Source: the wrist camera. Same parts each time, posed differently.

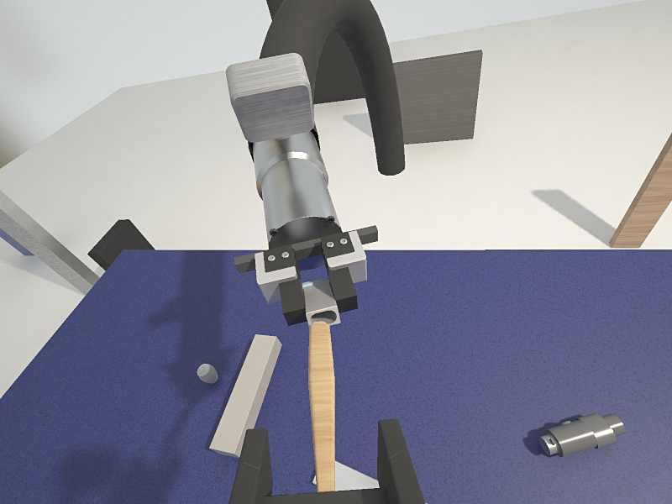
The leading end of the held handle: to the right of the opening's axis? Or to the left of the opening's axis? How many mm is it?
Left, 2.5 mm
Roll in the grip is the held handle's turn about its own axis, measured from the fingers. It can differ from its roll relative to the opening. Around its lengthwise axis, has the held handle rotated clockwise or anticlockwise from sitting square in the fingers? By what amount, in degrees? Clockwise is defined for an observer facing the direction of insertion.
Clockwise, 1 degree
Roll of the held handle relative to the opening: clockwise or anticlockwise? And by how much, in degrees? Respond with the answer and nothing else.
Clockwise, 11 degrees
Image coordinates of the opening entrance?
(323, 318)
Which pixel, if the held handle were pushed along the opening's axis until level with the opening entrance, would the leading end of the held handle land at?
(318, 321)
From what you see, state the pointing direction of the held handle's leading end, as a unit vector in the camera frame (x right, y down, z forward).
[-0.07, -0.29, 0.95]
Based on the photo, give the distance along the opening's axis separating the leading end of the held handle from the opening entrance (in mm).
2.5 mm

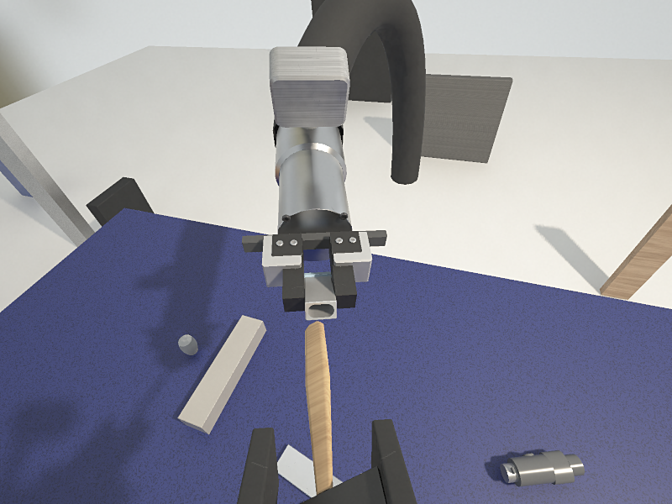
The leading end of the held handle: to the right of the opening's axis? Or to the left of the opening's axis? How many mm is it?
Left, 4.1 mm
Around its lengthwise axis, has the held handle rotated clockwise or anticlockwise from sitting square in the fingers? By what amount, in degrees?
Anticlockwise, 26 degrees
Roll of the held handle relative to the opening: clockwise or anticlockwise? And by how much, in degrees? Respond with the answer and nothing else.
Anticlockwise, 26 degrees
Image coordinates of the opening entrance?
(321, 310)
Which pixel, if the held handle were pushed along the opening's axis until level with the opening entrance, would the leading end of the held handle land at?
(313, 318)
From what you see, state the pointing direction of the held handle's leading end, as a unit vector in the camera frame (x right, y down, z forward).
[-0.10, -0.28, 0.96]
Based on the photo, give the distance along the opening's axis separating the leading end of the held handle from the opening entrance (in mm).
6.1 mm

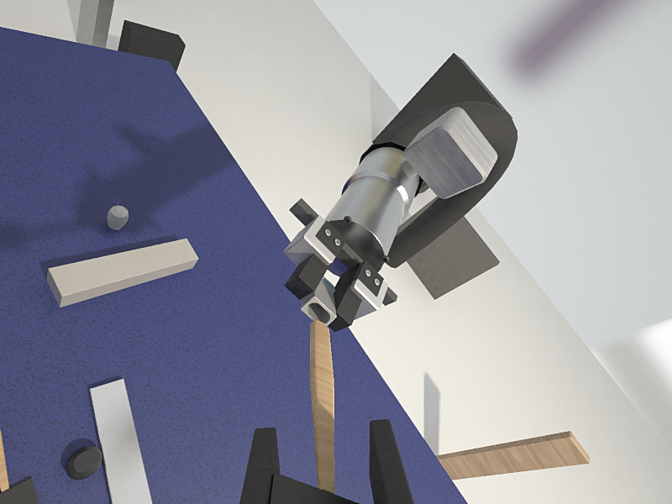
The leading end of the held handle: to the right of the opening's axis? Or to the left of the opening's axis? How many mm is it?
Right, 0.3 mm
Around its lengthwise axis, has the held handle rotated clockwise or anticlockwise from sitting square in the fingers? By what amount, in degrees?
Clockwise, 32 degrees
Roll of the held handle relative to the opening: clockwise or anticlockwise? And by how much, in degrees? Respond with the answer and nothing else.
Anticlockwise, 16 degrees
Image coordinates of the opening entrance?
(318, 313)
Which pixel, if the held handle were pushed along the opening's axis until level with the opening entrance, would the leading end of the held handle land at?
(319, 320)
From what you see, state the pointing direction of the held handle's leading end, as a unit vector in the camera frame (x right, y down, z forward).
[-0.07, -0.29, 0.95]
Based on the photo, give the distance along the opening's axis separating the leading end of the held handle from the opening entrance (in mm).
3.4 mm
